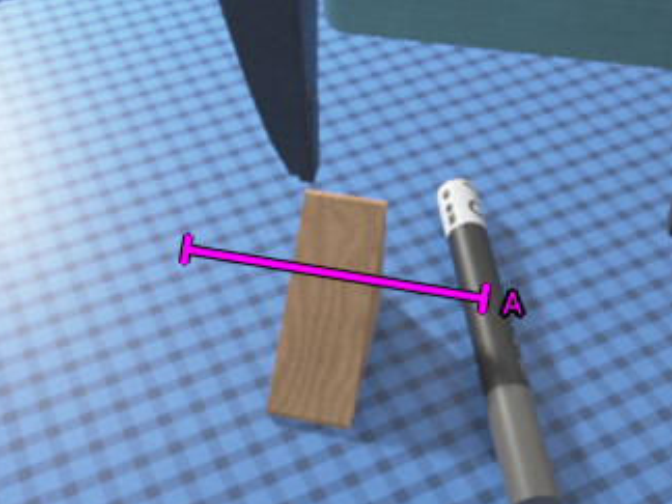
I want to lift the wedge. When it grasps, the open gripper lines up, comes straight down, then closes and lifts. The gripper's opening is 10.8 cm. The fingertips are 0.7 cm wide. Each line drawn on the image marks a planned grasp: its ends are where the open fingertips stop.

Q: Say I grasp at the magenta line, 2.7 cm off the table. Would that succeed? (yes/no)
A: yes
